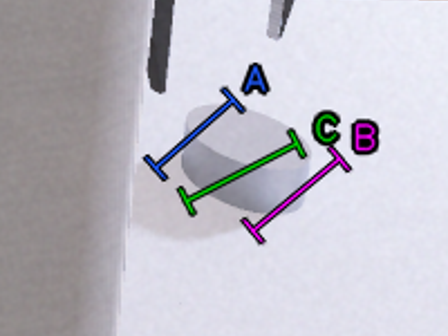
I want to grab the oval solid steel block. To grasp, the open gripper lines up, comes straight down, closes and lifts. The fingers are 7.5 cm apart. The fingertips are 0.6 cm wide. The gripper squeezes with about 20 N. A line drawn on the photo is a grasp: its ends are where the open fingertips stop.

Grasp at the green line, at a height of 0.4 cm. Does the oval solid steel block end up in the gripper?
Yes.
